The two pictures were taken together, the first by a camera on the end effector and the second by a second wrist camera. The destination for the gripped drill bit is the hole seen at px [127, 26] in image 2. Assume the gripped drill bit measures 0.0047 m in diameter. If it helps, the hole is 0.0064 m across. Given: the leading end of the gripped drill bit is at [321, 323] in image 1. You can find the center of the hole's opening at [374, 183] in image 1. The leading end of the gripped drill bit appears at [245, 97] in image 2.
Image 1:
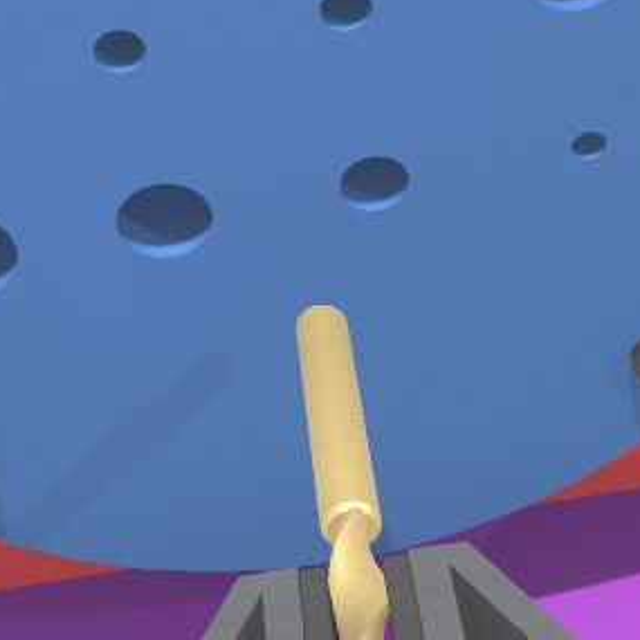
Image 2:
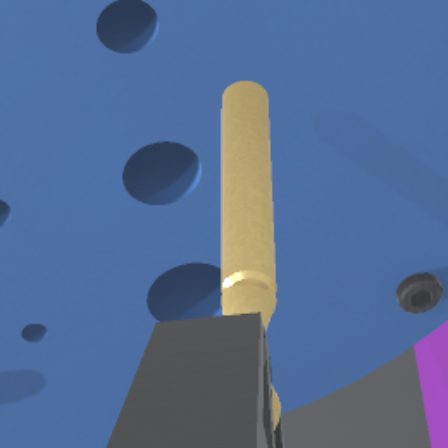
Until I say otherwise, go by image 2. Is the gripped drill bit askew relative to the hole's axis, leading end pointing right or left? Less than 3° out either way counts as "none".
Right
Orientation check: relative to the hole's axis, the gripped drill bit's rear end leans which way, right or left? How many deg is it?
10° left
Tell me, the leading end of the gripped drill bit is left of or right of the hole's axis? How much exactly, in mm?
9.4 mm right
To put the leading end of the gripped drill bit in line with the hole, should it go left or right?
Left
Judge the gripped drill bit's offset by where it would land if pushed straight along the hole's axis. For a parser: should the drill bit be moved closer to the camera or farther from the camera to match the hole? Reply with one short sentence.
It should be moved closer to the camera.
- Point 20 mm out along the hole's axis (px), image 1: [408, 340]
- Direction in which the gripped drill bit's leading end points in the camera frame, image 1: [0.00, -0.44, 0.90]
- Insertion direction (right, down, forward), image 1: [-0.04, -0.59, 0.80]
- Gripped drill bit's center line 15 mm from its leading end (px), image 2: [247, 194]
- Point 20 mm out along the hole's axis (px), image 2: [155, 144]
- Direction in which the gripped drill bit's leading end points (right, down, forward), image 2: [0.00, -0.70, 0.72]
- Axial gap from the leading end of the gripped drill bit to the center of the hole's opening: 6.4 mm
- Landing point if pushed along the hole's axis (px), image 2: [233, 62]
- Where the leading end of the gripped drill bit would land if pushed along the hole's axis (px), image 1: [313, 275]
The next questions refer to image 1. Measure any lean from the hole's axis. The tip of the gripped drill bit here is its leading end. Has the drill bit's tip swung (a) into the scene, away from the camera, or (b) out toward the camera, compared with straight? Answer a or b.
a
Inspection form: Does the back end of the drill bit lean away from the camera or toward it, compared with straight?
The back end leans 10° toward the camera.
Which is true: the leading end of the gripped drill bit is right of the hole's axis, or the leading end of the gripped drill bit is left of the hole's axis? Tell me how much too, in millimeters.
7.1 mm left
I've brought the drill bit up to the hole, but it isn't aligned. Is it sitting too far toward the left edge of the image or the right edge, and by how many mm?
The left edge, 7.1 mm
